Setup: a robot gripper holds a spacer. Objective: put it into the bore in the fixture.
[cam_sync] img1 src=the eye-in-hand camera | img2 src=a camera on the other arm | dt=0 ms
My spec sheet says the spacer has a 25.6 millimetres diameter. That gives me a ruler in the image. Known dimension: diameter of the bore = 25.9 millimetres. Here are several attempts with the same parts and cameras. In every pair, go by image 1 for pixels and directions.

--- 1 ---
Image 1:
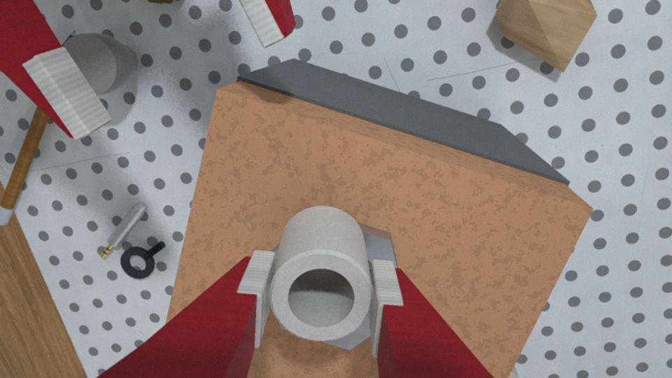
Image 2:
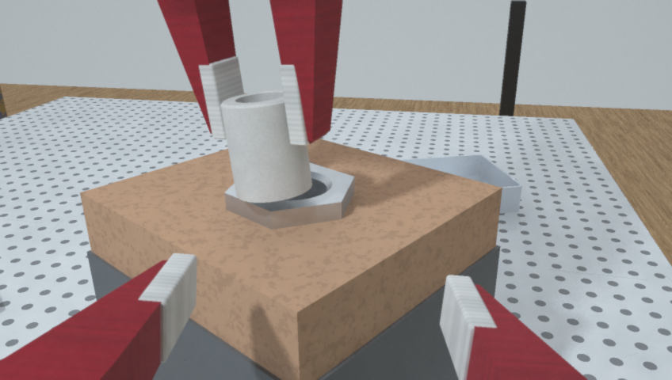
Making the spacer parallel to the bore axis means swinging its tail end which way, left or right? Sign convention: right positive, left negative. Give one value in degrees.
-6

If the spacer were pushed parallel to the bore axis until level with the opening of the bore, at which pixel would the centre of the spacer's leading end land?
(324, 239)

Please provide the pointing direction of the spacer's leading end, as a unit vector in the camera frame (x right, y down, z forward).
[-0.02, -0.31, 0.95]

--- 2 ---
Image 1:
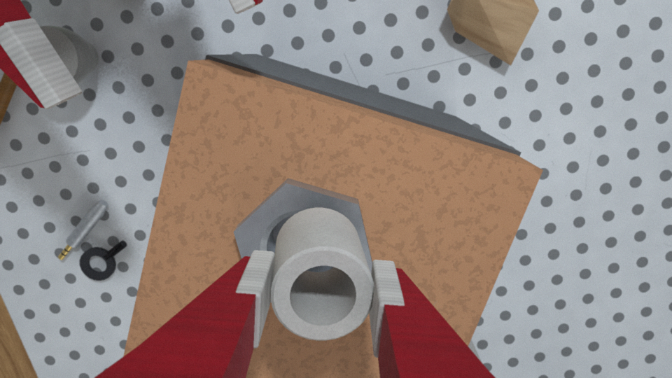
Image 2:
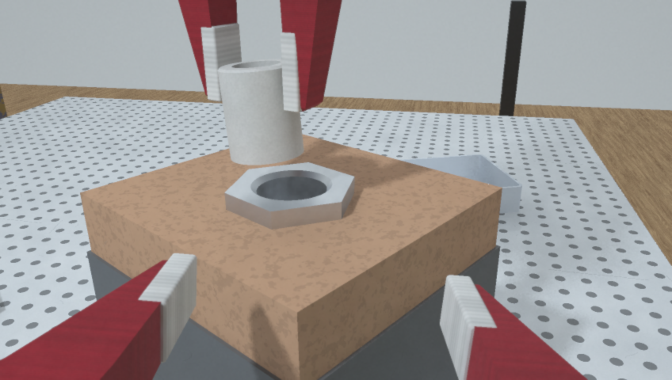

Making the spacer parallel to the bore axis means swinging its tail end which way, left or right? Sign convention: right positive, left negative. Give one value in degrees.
-5

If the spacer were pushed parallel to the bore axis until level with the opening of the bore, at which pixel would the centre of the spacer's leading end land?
(319, 232)

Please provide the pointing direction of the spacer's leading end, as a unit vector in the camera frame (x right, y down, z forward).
[-0.07, -0.27, 0.96]

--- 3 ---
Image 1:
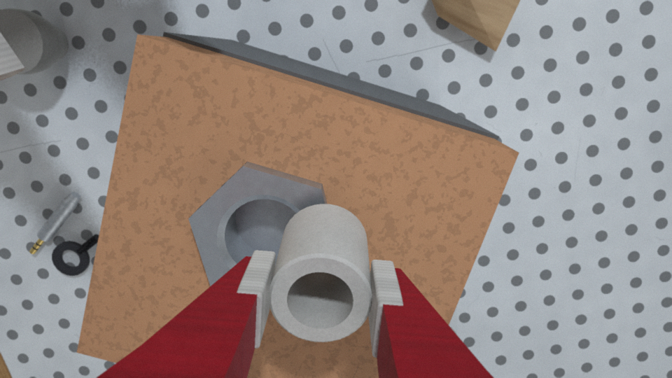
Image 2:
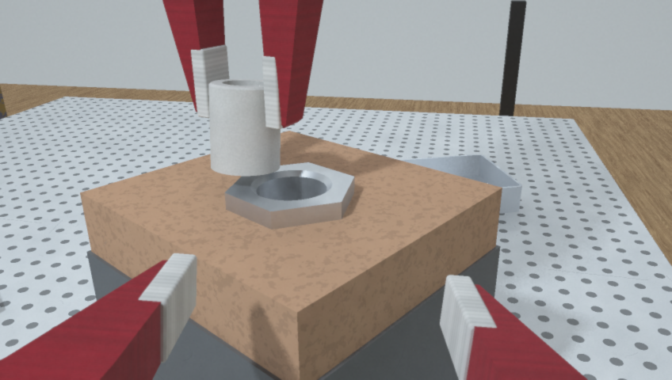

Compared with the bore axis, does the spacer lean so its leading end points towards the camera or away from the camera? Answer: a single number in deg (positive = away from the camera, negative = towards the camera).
-6

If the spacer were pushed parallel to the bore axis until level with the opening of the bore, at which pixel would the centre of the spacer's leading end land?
(325, 237)

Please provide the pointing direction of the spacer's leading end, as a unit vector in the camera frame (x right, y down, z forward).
[0.02, -0.36, 0.93]

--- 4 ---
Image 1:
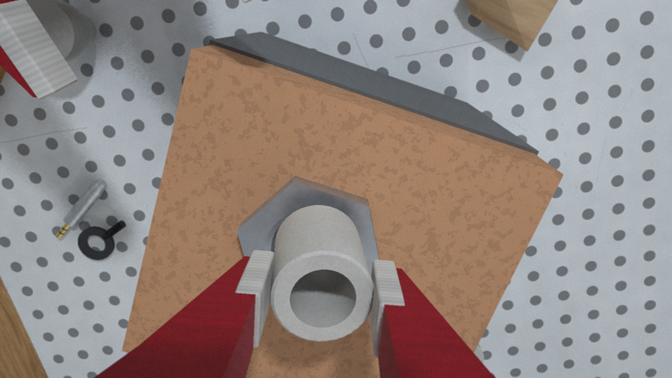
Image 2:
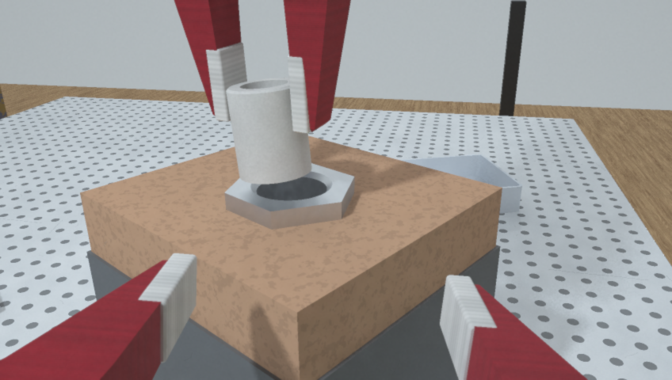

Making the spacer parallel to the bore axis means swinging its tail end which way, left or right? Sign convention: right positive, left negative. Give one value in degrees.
-5

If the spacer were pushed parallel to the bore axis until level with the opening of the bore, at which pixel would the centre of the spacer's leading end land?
(318, 235)

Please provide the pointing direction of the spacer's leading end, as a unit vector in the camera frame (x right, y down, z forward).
[-0.08, -0.33, 0.94]

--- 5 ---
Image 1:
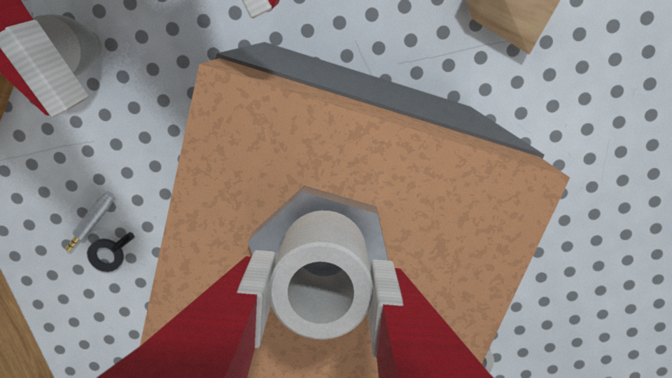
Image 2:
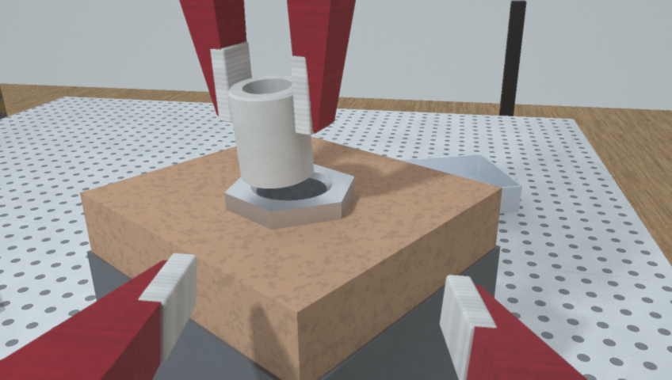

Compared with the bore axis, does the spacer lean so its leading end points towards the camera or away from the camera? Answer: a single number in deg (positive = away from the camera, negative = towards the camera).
6

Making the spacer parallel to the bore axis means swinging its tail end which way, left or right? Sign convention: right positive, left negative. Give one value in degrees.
0

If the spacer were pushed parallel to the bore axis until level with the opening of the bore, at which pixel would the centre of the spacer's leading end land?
(324, 241)

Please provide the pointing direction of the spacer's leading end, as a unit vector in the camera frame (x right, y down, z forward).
[0.00, -0.21, 0.98]
